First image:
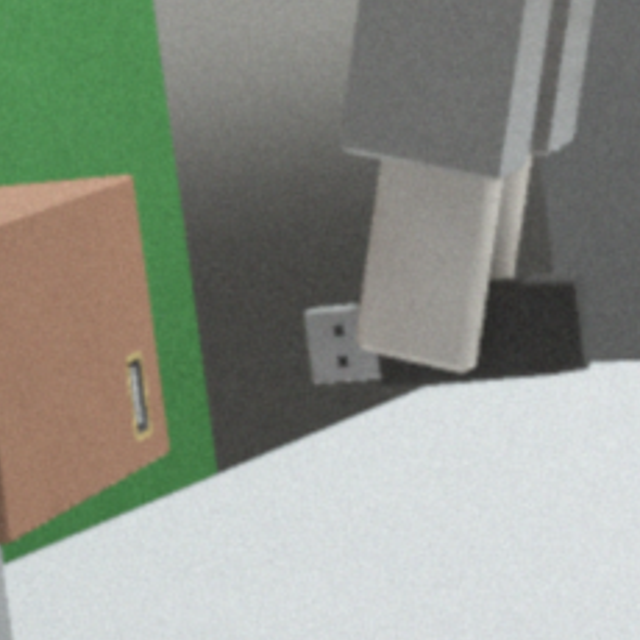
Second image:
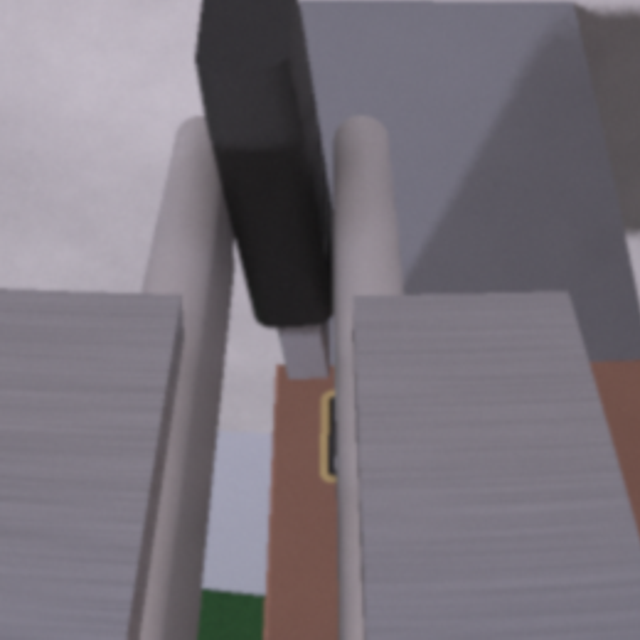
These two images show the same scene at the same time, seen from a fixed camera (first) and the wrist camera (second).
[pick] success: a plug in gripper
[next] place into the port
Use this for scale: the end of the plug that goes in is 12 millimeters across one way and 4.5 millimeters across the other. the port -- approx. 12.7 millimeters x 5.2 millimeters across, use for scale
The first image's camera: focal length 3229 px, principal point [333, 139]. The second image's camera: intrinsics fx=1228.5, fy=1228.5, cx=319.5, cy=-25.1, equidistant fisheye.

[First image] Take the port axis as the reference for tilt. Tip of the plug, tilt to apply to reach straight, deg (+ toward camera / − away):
-6°

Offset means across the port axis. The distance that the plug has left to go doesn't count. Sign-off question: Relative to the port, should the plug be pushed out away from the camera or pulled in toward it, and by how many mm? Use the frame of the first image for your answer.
In toward the camera, 3.7 mm

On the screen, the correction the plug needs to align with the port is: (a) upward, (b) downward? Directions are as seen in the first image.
(b) downward

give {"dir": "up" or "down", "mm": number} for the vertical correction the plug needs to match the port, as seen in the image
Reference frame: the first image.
{"dir": "down", "mm": 6.3}
